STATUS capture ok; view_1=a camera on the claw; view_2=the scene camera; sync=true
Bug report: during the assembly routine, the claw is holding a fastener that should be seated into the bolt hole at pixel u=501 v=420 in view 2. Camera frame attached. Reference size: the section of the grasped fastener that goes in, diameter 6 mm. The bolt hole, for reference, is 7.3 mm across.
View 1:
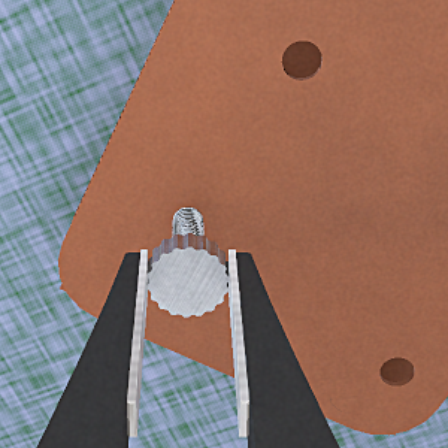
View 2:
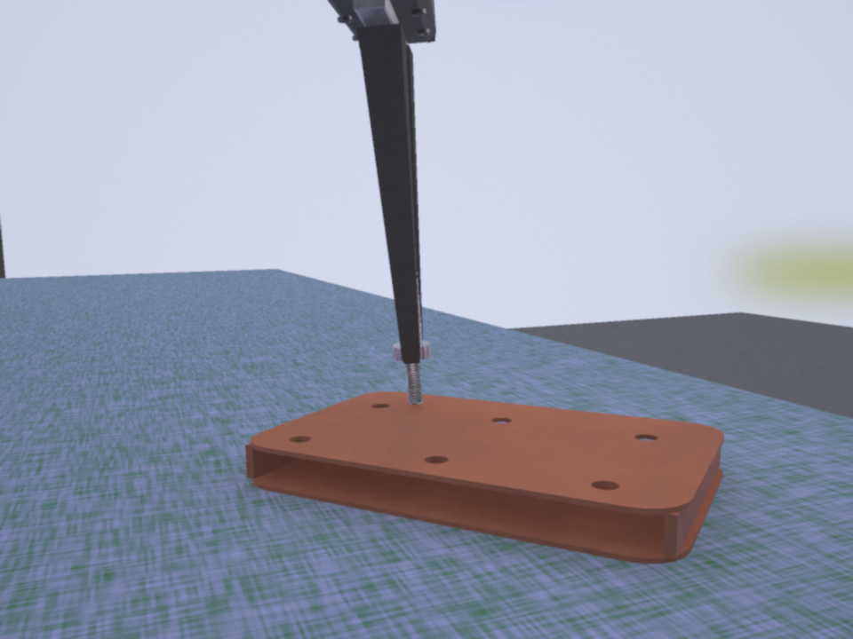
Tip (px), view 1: [188, 219]
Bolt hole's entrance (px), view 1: [302, 60]
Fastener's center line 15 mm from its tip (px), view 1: [188, 259]
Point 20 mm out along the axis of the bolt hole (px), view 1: [308, 93]
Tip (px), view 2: [415, 402]
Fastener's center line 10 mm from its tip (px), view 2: [413, 377]
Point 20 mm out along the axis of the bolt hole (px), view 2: [501, 364]
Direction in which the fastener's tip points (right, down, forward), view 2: [0.08, 0.98, 0.19]
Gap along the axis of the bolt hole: 1.6 mm
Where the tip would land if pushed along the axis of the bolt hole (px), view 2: [415, 406]
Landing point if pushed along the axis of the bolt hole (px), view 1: [188, 216]

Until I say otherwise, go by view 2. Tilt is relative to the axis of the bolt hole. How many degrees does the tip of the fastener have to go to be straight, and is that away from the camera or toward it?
4°, toward the camera

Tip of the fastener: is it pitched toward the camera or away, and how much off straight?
Away, 4°

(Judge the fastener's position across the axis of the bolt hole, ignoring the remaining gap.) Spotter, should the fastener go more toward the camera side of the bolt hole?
Yes

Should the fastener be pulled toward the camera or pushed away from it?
pulled

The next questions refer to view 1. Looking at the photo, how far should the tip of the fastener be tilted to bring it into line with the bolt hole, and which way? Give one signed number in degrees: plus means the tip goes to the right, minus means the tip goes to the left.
4°

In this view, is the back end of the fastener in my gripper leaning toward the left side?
No
